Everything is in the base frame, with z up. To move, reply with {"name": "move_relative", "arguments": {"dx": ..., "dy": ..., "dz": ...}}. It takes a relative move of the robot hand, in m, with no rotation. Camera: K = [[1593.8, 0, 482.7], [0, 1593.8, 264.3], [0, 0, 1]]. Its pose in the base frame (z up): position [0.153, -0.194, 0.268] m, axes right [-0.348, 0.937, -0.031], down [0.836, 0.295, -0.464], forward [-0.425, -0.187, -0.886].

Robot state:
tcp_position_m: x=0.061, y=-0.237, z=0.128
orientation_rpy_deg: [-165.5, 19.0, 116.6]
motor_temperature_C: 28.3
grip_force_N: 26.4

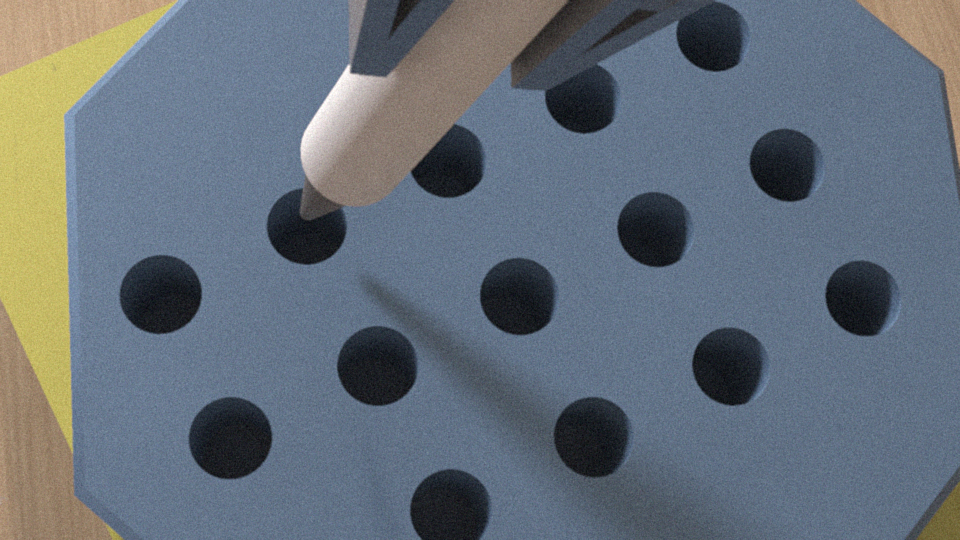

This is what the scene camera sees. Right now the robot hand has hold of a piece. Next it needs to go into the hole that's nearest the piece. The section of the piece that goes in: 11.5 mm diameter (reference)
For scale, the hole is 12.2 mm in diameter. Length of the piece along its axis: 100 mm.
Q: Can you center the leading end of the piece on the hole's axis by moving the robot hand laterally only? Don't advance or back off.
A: {"name": "move_relative", "arguments": {"dx": 0.000, "dy": 0.000, "dz": 0.000}}
